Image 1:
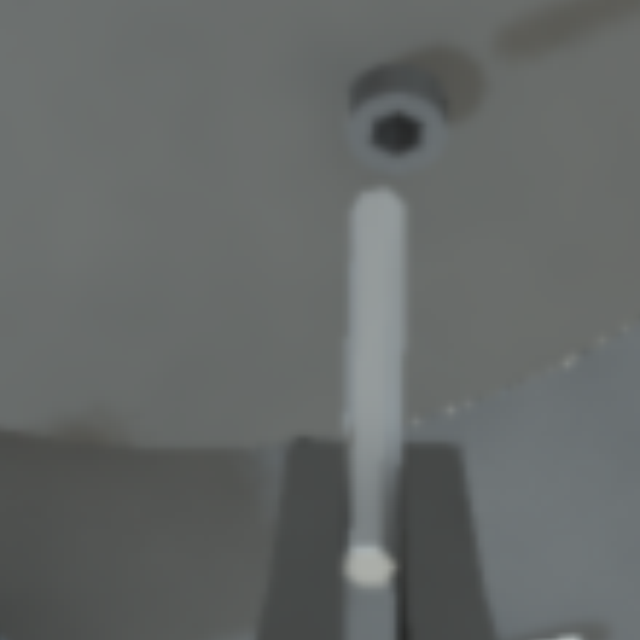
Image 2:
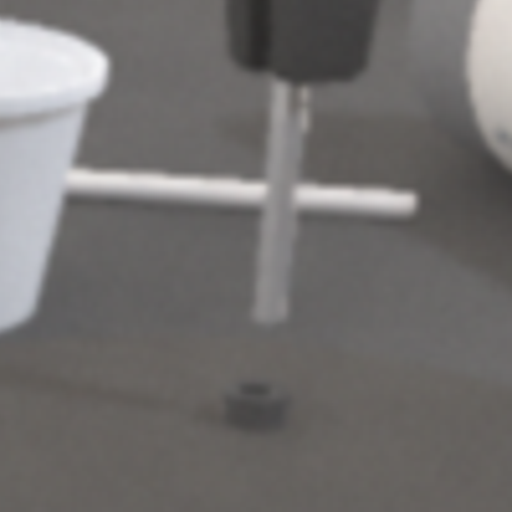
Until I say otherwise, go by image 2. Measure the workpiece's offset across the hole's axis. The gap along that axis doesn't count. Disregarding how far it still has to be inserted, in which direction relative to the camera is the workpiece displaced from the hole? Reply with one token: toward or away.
toward

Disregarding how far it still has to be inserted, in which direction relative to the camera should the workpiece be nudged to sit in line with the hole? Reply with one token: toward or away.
away

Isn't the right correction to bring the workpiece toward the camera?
No

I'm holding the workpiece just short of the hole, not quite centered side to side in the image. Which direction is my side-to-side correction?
Leftward.

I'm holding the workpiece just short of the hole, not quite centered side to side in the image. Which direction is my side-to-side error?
Rightward.

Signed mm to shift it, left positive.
0.8 mm
